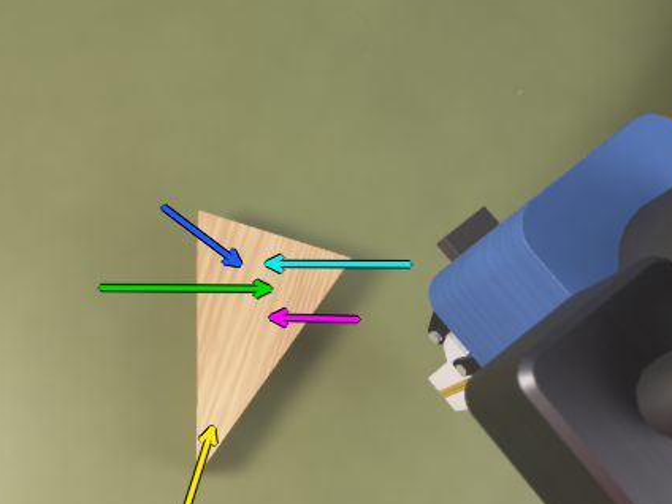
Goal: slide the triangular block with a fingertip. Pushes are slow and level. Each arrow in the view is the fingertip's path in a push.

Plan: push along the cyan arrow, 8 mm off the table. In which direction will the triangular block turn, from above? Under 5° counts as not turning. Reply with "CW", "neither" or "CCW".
CCW
